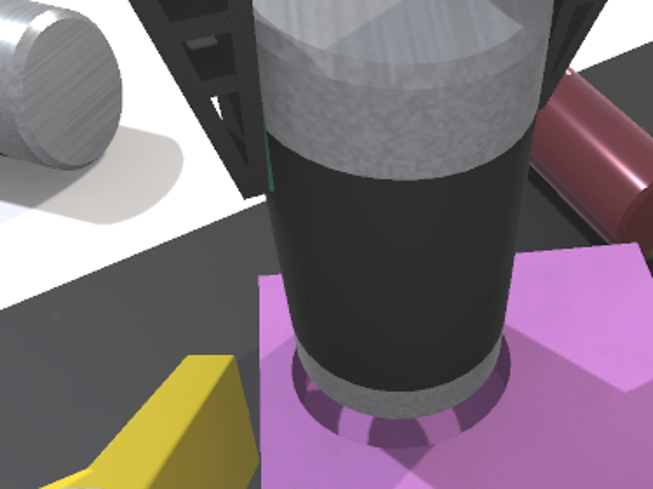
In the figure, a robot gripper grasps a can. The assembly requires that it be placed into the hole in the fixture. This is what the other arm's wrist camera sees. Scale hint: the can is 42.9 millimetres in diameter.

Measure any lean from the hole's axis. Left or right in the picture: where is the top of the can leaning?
Right
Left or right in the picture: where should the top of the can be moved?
Left
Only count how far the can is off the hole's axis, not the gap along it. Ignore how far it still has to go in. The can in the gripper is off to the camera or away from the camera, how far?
Away from the camera, 1.9 mm.
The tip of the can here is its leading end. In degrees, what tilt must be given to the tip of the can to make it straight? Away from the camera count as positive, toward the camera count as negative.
-7°
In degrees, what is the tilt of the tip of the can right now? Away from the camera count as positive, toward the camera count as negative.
+7°
